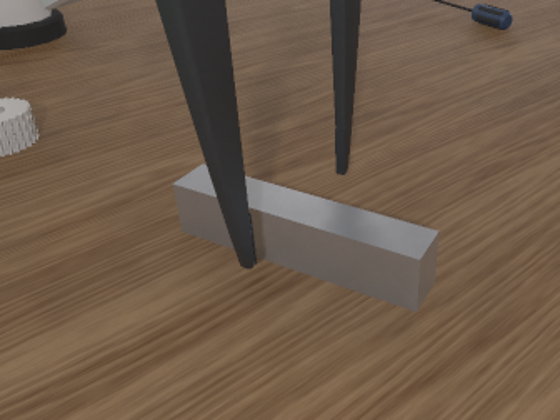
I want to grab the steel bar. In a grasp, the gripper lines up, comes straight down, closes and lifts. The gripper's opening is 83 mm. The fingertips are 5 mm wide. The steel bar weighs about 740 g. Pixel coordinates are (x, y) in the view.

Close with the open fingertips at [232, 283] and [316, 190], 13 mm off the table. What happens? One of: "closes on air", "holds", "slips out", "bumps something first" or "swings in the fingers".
holds
